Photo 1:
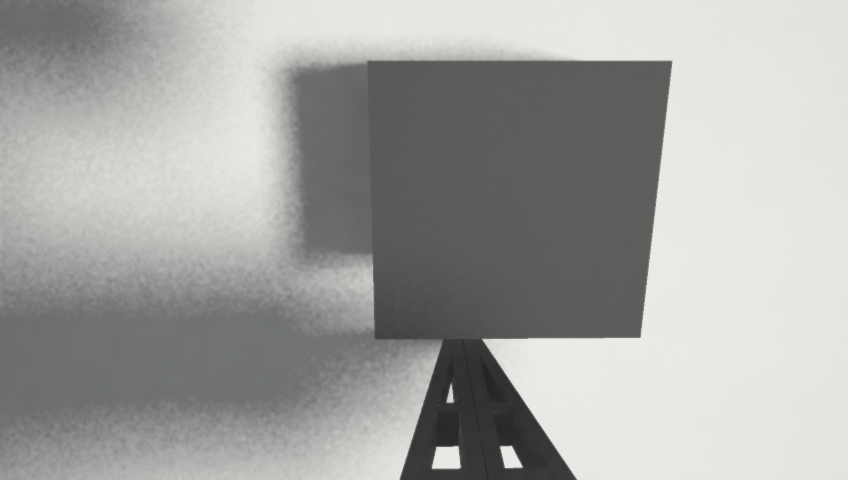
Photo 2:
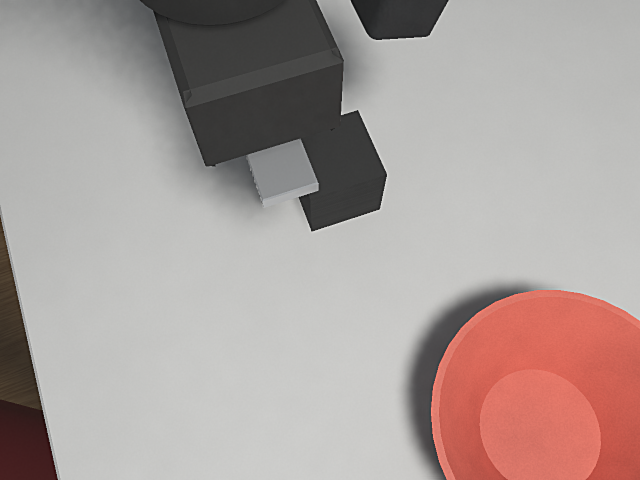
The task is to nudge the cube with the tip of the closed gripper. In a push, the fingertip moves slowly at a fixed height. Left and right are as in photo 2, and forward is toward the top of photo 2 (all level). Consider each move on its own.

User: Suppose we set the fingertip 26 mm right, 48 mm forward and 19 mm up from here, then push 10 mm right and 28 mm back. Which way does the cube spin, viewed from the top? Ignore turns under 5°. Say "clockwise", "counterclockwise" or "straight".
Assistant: straight

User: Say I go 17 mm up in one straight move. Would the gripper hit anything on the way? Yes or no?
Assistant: No

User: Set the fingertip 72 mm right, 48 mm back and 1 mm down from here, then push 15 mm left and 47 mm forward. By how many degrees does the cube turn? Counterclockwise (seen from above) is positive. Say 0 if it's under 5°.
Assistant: 16

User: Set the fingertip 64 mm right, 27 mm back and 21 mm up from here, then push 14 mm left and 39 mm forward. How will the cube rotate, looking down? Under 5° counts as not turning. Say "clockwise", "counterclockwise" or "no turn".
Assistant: counterclockwise

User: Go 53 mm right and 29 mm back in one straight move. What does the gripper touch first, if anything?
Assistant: The cube

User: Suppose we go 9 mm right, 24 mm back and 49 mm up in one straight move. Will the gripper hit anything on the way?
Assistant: No.

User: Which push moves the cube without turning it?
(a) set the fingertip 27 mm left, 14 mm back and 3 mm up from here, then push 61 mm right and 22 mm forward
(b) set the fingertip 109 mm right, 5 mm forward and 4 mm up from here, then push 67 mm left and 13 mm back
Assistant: (a)

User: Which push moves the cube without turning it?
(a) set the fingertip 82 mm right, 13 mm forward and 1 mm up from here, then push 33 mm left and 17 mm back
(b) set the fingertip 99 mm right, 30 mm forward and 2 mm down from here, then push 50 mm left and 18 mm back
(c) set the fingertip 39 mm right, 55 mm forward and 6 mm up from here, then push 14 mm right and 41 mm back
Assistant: (b)

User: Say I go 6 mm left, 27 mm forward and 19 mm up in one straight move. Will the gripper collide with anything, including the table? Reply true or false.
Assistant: false
